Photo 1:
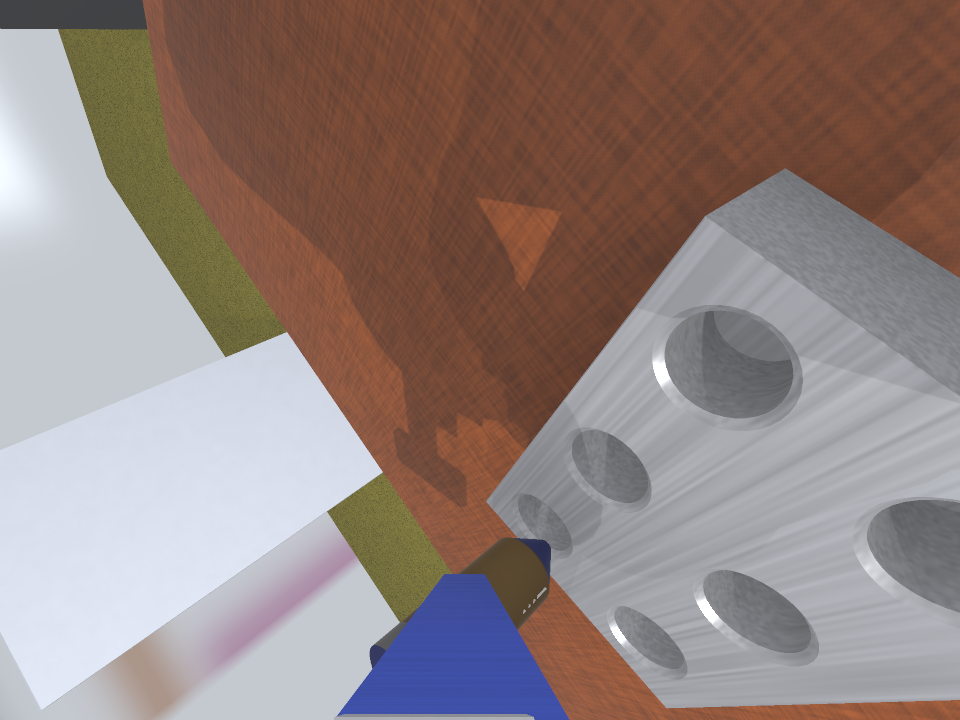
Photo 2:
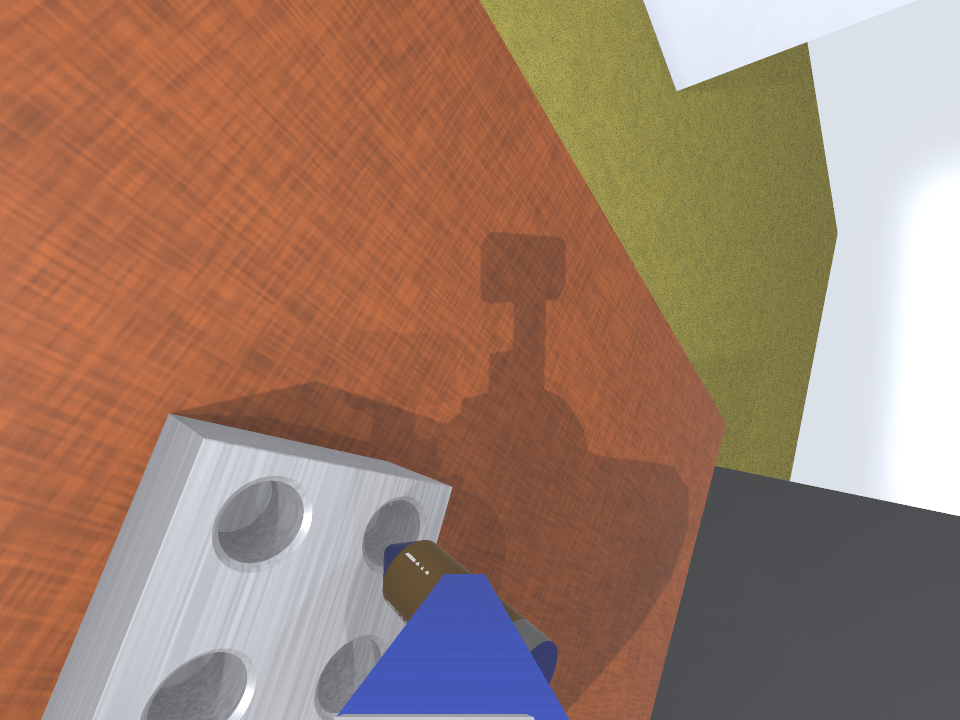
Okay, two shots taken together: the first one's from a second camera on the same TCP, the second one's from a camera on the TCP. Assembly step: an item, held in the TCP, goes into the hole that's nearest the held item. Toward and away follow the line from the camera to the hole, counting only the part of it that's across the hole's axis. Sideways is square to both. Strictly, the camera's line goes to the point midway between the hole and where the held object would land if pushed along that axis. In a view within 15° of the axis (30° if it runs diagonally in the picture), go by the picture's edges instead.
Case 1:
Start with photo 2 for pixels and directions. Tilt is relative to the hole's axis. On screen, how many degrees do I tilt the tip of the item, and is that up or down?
8°, down
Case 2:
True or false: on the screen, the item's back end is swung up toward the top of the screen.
False
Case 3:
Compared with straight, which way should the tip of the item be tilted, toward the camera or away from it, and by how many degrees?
Away from the camera, 7°
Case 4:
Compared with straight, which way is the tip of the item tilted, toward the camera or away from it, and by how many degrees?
Toward the camera, 7°
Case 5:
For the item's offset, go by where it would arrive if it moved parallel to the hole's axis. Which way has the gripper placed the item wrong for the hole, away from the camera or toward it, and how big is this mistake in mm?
Toward the camera, 3.0 mm.
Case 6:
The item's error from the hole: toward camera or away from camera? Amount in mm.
Toward camera, 3.0 mm.
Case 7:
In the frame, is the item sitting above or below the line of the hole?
Below
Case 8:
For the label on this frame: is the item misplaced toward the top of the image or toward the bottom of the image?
Bottom
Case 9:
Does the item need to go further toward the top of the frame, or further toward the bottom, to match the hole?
Further toward the top
